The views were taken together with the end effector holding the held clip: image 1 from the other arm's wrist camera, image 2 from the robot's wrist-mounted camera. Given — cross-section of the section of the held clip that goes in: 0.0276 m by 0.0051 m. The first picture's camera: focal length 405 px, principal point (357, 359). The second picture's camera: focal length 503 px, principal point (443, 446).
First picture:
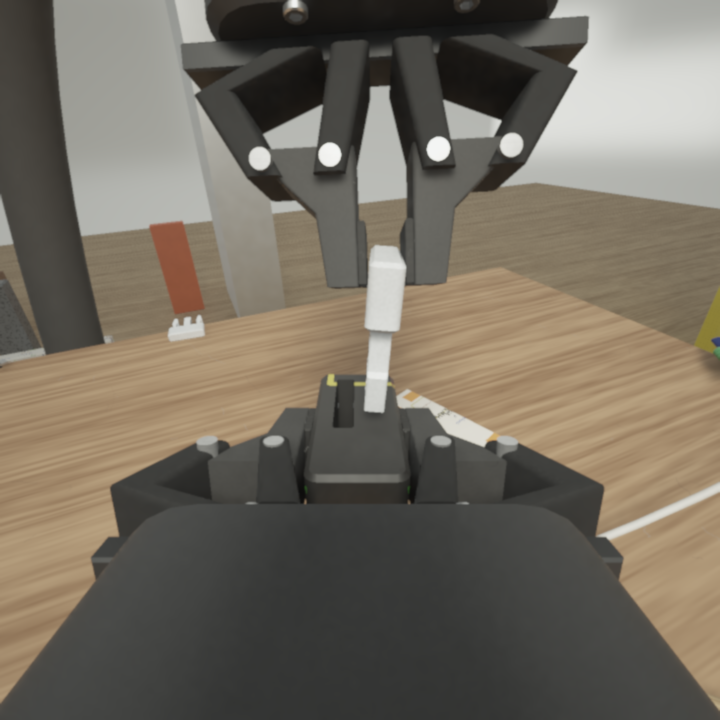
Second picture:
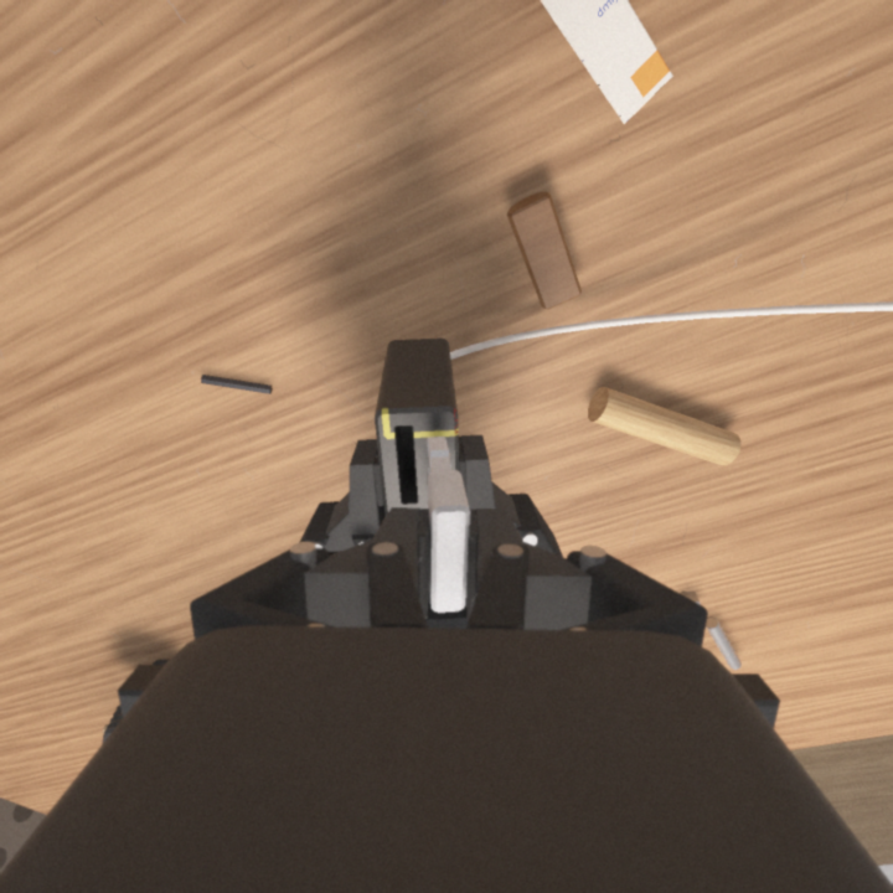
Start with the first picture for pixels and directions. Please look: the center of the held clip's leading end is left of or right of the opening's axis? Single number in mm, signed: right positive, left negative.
8.6
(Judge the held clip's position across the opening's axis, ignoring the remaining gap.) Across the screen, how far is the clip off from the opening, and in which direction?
8.6 mm to the right
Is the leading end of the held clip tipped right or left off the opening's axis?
left
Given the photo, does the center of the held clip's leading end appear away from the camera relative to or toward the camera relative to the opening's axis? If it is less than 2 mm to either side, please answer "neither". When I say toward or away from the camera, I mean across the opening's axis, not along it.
neither
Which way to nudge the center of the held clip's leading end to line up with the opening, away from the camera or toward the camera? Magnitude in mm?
away, 0.5 mm
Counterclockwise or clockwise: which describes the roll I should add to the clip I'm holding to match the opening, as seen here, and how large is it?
Counterclockwise, 2.8°.
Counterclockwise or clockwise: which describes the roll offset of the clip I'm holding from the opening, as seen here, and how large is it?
Clockwise, 2.8°.
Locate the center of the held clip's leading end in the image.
(374, 390)
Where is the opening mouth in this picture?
(344, 401)
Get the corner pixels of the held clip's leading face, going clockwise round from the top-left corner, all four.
(366, 371), (382, 373), (384, 412), (364, 410)
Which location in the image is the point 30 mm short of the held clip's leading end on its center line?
(383, 286)
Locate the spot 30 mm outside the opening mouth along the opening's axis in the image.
(343, 300)
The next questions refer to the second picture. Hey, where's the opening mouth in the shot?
(406, 466)
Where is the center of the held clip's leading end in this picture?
(436, 474)
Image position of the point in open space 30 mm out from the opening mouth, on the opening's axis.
(403, 533)
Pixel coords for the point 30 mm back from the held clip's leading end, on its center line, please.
(446, 541)
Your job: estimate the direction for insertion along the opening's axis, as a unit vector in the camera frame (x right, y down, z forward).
[-0.03, -0.51, 0.86]
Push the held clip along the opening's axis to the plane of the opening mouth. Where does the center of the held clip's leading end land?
(435, 467)
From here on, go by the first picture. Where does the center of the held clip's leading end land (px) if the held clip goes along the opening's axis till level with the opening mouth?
(374, 402)
